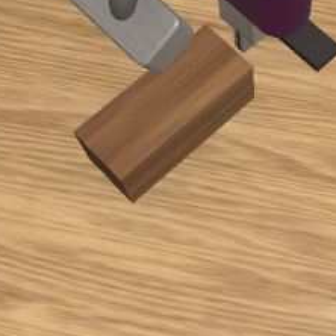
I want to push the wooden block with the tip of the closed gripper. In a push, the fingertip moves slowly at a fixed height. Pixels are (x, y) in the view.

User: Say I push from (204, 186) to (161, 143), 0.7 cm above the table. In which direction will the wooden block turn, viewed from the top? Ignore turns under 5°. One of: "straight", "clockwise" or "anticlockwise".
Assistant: clockwise
